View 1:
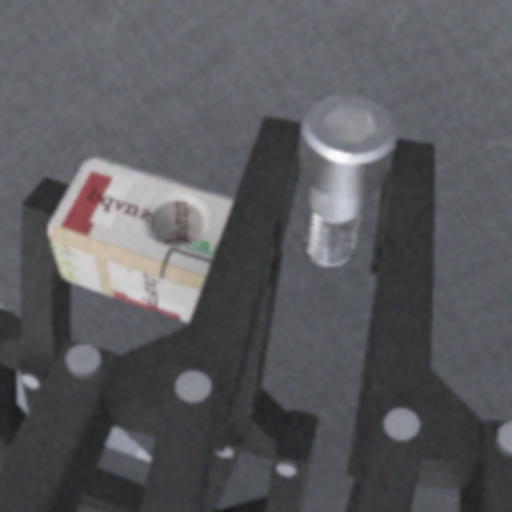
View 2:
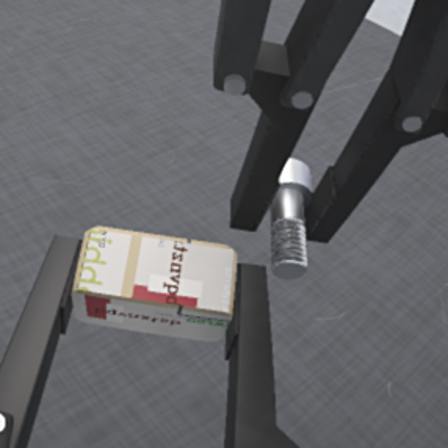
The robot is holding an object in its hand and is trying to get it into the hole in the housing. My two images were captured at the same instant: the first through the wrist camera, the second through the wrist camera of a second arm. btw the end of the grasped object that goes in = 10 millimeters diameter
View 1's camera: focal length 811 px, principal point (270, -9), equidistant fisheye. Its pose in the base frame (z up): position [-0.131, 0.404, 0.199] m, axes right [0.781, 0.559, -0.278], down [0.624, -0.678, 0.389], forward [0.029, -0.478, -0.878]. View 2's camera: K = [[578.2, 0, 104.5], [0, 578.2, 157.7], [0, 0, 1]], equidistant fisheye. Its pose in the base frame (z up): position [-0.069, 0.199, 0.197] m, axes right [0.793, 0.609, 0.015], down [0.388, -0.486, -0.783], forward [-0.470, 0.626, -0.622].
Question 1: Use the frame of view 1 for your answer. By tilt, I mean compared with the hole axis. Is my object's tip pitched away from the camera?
No.
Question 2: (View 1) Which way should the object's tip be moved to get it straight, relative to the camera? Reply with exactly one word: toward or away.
away
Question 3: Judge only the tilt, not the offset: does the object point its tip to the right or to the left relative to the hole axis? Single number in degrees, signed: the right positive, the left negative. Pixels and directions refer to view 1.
+1
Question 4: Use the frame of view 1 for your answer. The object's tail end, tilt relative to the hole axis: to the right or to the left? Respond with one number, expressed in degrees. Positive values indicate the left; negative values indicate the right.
+1
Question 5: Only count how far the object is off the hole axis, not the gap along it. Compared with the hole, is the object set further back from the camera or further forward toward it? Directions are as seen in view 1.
Further forward
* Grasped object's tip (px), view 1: (328, 246)
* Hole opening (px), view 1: (176, 219)
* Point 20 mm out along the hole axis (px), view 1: (173, 159)
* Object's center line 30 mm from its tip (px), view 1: (347, 140)
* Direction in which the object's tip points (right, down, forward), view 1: [-0.05, 0.81, 0.59]
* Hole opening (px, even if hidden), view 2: (179, 257)
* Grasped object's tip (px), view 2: (289, 271)
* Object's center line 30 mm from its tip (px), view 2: (285, 183)
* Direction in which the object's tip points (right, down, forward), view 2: [-0.15, 0.75, -0.64]
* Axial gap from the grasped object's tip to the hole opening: 2 mm
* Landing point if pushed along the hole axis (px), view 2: (289, 276)
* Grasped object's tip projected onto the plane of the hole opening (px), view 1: (327, 250)
